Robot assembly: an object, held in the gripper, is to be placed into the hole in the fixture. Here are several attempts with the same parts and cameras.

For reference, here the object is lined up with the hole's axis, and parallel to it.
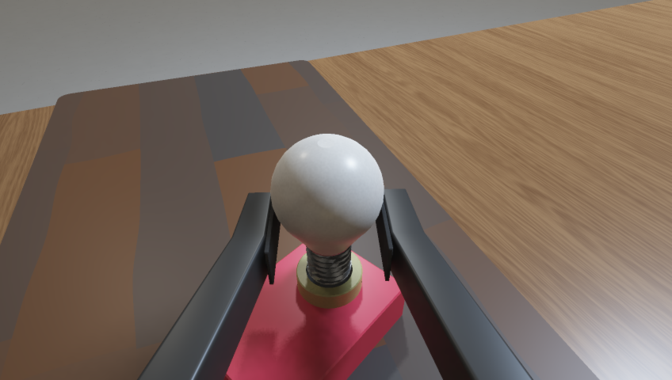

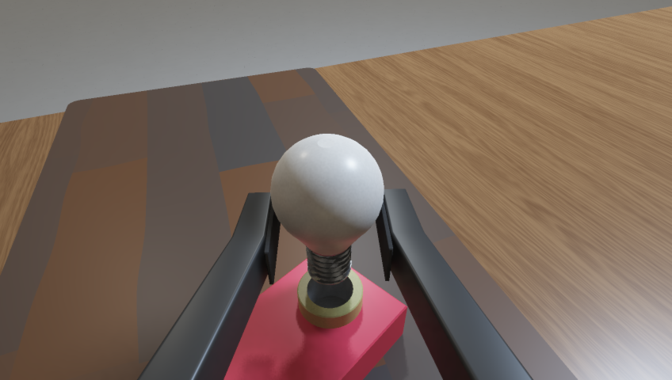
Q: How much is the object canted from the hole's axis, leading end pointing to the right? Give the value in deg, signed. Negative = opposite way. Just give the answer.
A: 0
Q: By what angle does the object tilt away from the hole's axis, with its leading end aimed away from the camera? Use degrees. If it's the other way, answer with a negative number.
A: 0
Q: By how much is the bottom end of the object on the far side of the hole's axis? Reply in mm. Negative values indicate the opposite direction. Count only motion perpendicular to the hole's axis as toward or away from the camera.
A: 4.2

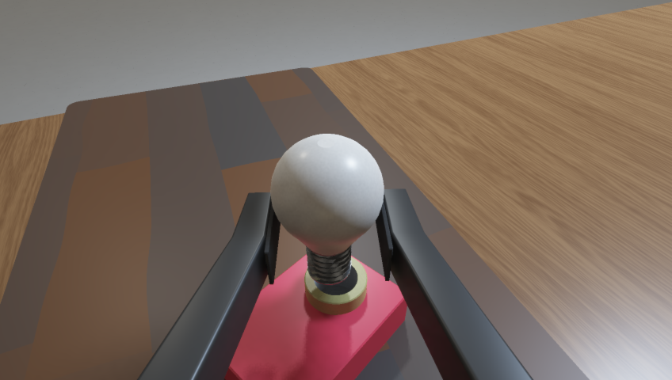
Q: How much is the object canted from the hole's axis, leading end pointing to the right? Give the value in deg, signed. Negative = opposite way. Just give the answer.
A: 0
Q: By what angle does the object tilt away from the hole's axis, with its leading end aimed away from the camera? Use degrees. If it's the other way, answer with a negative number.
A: 0
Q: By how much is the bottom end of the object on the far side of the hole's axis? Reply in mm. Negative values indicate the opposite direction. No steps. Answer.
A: -3.1

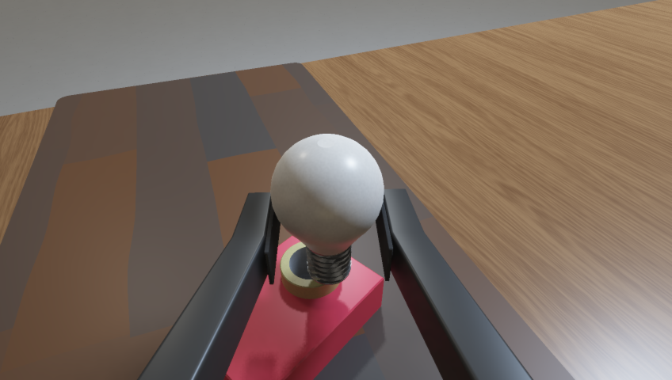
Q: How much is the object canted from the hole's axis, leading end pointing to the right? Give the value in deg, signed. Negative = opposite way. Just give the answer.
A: 0
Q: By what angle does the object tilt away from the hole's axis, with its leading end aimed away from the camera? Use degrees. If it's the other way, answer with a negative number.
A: 0
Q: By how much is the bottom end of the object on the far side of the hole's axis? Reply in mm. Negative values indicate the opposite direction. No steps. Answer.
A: -8.7

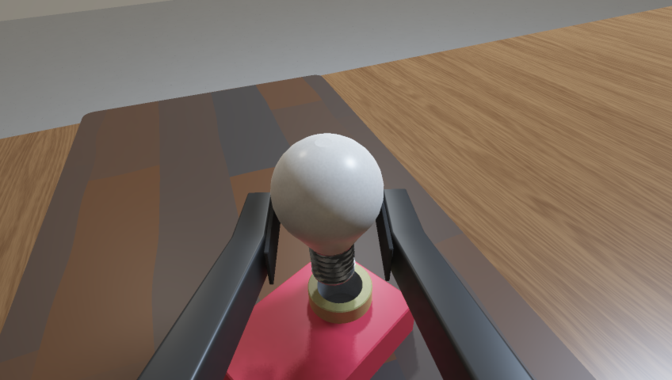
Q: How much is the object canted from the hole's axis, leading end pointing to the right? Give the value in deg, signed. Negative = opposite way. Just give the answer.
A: 1
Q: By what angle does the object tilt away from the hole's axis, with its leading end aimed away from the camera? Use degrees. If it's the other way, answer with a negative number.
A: 1
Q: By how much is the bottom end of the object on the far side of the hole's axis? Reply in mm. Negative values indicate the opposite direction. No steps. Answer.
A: 0.9
